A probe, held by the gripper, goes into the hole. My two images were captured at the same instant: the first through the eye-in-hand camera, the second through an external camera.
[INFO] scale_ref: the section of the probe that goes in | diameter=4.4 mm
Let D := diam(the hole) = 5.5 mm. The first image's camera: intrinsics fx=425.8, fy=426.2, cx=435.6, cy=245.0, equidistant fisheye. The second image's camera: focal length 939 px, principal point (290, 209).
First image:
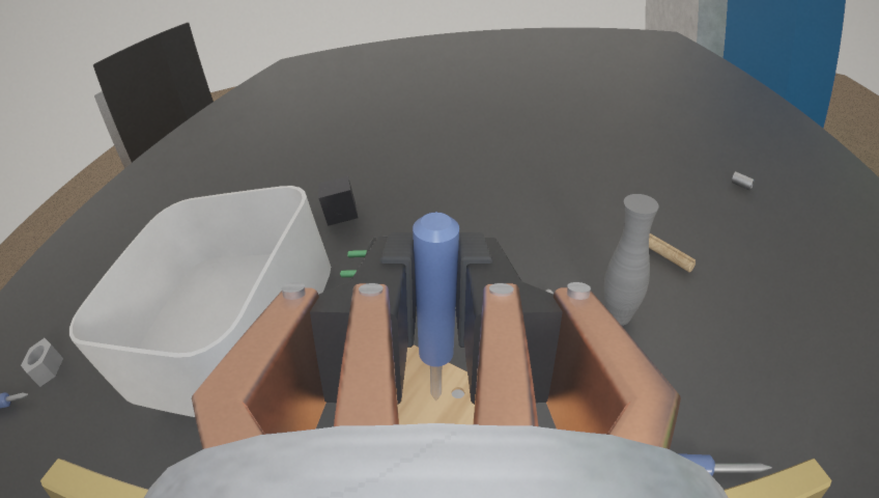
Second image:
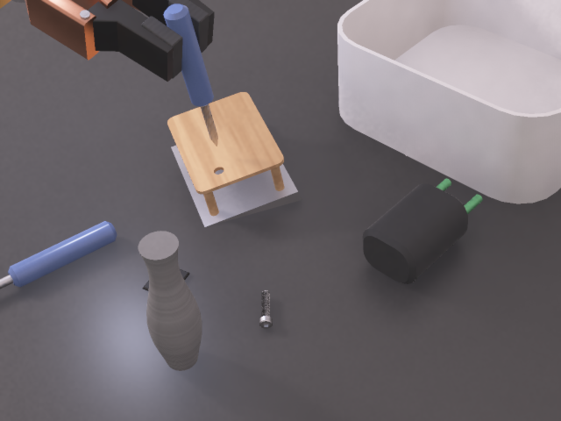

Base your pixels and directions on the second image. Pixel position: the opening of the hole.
(218, 170)

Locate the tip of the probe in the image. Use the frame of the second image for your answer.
(216, 146)

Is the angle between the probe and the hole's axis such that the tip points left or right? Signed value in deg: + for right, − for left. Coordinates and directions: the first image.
-1

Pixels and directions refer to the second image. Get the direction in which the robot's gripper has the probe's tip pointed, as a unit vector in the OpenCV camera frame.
[0.16, 0.66, 0.73]

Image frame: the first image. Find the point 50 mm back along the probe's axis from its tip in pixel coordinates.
(436, 319)

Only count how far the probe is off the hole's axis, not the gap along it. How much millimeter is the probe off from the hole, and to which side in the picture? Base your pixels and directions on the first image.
8.8 mm to the left

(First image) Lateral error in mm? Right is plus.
-8.8 mm

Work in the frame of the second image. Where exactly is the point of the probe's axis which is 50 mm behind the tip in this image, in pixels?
(194, 71)

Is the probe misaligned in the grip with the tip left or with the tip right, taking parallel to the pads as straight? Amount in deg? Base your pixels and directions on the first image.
0°

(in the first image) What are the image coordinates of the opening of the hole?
(458, 392)

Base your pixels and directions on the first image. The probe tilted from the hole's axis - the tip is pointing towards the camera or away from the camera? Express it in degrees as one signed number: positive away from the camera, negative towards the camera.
-2

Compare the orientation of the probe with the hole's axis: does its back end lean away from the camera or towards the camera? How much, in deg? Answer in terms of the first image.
away, 2°

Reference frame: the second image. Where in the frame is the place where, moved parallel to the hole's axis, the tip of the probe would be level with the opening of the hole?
(219, 155)

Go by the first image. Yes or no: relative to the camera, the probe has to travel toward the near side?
No

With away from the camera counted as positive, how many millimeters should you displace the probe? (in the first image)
7.1 mm

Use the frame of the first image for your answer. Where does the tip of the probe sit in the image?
(436, 400)

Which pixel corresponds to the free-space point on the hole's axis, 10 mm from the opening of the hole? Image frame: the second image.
(214, 156)

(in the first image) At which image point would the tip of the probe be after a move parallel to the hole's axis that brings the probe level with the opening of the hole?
(436, 408)

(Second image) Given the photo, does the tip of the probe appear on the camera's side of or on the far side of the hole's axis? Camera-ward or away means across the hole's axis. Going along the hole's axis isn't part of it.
far side
